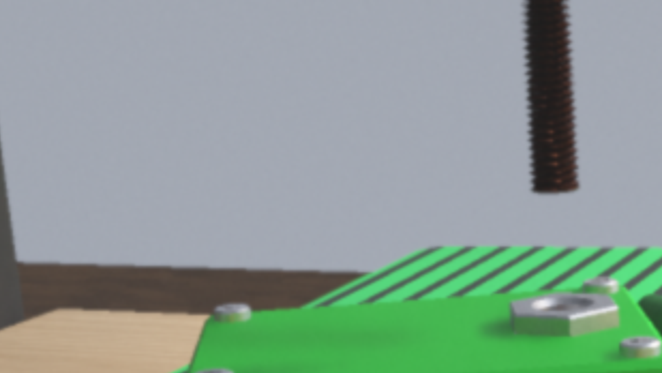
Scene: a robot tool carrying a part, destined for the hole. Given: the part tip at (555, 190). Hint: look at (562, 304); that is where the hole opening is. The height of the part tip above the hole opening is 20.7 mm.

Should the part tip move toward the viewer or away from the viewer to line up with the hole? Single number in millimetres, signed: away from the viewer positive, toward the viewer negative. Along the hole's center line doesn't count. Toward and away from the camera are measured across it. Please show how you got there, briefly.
Tip at (555, 190), hole at (562, 304)
Gap along the axis ≈ 20.7 mm
Pushed straight in, it lands at (561, 318)
Its miss has a component of 14.8 px toward the viewer
Scale that way ≈ 1.33 px/mm
Offset = 14.8 / 1.33 = 11.1 mm
Answer: 11.1

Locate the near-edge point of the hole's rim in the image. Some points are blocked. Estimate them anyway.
(563, 309)

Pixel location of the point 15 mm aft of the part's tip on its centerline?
(550, 93)

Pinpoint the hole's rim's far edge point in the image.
(562, 298)

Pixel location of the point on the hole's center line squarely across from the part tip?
(556, 179)
